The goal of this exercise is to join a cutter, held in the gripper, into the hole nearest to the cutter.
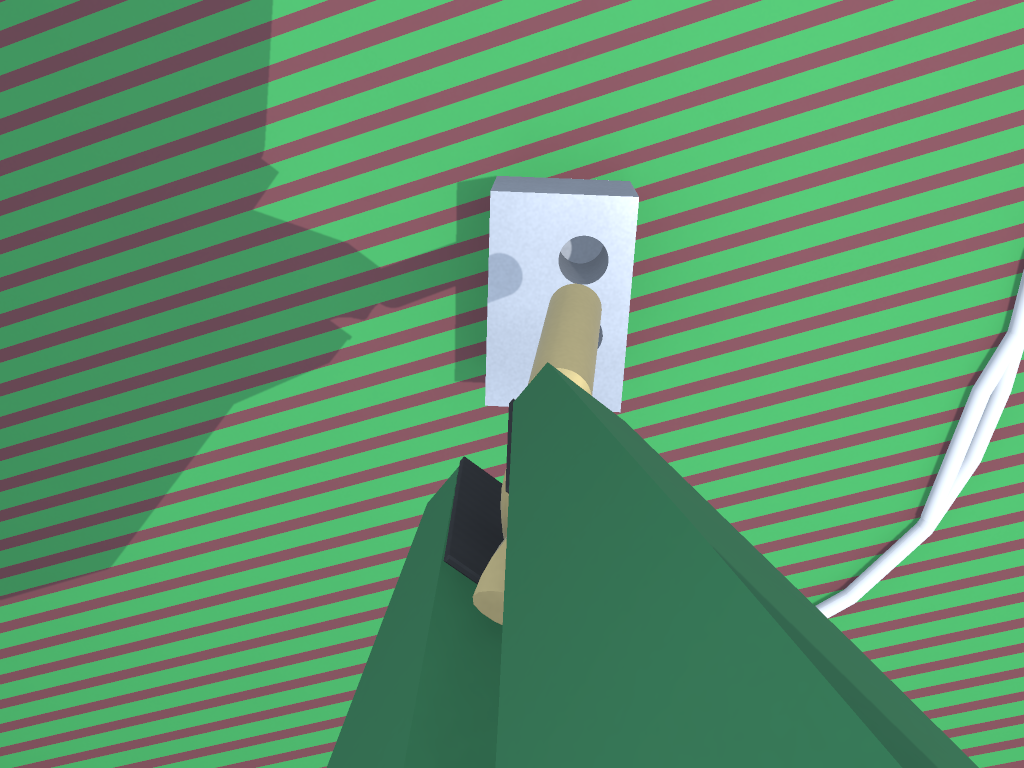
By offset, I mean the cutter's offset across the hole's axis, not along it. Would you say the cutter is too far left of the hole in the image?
Yes
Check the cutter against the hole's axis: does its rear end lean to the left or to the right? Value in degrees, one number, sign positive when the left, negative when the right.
5
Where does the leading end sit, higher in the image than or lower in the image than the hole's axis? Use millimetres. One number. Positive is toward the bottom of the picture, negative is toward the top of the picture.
0
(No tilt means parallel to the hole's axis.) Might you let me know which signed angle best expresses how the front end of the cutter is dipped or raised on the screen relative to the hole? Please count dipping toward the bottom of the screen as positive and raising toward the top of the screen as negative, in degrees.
-6°
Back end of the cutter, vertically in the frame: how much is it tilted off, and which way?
6°, down
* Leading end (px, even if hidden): [575, 306]
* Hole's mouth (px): [583, 260]
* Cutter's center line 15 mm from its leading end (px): [568, 342]
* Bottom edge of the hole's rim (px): [582, 284]
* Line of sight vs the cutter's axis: 22°
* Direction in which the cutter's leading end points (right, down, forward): [0.14, -0.45, 0.88]
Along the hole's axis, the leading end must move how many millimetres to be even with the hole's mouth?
Can't tell exactly when looking along the axis: probably 24 to 43 mm. A look from the side would settle it.
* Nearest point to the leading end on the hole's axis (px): [590, 307]
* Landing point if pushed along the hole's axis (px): [571, 260]
